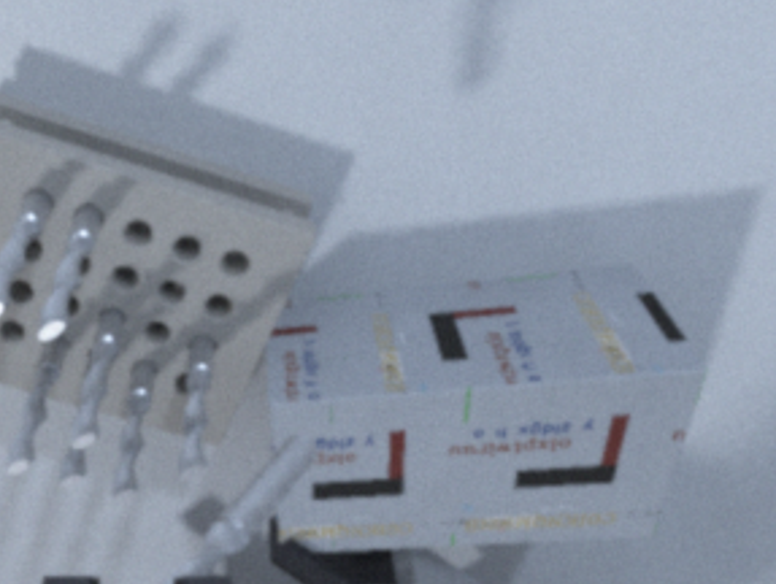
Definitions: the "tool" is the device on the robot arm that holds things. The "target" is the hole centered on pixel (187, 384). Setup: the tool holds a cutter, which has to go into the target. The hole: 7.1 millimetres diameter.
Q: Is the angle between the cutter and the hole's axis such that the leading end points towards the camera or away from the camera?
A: Away

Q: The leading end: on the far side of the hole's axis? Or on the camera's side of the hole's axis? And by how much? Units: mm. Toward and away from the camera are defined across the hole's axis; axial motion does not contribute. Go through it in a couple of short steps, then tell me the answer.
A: Leading end at (302, 447), hole at (187, 384)
Gap along the axis ≈ 71.3 mm
Pushed straight in, it lands at (290, 278)
Its miss has a component of 105.4 px towards the camera
Scale that way ≈ 3.14 px/mm
Offset = 105.4 / 3.14 = 33.6 mm
So: Camera's side, 33.6 mm

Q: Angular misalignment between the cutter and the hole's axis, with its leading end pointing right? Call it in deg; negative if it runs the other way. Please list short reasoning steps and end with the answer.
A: Leading end at (302, 447)
30 mm back along its center line: (236, 526)
If it were straight, that would be at (310, 555)
The difference has a component of 74.0 px left
At about 5.77 px/mm, that's 74.0 / 5.77 = 12.8 mm
Its back end leans asin(12.8 / 30) = 25° that way, so its leading end points right
So: 25
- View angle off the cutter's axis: 36°
